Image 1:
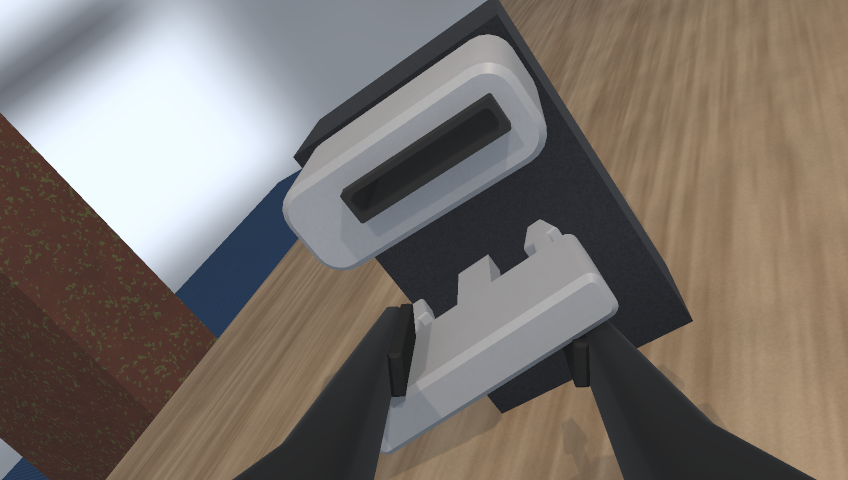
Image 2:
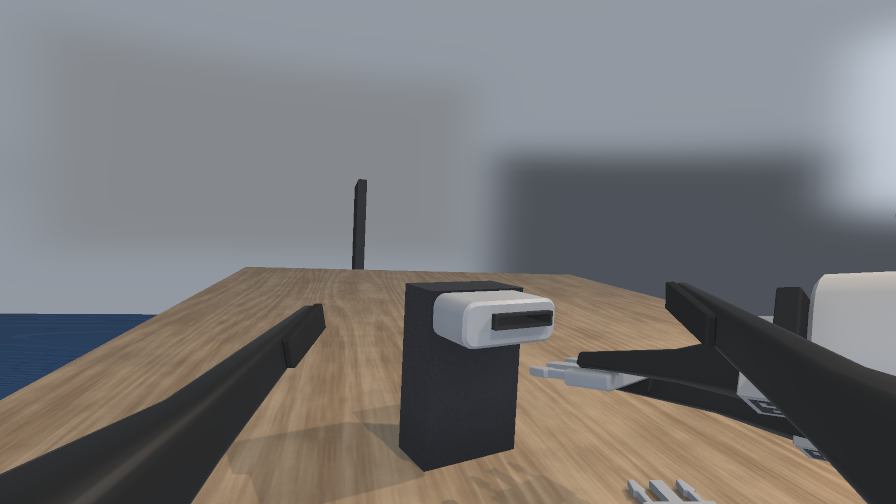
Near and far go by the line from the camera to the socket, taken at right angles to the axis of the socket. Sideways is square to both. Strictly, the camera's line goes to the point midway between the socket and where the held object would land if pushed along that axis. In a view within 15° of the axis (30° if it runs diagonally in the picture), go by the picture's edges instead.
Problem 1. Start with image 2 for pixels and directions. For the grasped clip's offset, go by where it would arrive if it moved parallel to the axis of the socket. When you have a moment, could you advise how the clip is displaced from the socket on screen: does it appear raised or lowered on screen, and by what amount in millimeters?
Lowered, 18 mm
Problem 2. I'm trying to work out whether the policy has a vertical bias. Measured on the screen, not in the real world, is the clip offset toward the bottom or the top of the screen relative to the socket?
Bottom
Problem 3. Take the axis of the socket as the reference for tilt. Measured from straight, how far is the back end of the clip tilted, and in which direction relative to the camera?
4°, away from the camera
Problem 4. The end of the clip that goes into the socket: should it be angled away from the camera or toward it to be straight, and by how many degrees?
Away from the camera, 4°
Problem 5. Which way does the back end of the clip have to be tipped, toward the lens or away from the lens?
Toward the lens
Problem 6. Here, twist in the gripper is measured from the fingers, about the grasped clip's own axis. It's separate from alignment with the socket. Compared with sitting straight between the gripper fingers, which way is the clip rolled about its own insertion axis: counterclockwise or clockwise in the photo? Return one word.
counterclockwise
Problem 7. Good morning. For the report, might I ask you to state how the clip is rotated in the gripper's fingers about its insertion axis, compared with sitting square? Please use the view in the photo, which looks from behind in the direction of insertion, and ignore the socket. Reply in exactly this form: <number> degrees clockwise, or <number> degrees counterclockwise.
31 degrees counterclockwise
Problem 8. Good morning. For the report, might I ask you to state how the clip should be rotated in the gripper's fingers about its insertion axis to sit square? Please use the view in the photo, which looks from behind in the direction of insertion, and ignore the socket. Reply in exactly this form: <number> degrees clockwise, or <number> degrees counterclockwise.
31 degrees clockwise
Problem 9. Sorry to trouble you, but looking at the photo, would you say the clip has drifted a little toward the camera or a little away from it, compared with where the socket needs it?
away
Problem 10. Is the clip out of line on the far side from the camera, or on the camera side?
On the far side from the camera, 8 mm.
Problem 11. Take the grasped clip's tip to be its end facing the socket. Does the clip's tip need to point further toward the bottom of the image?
No
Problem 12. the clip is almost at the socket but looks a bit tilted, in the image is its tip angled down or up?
its tip is angled down.
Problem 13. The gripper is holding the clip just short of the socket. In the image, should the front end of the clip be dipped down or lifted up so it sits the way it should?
up
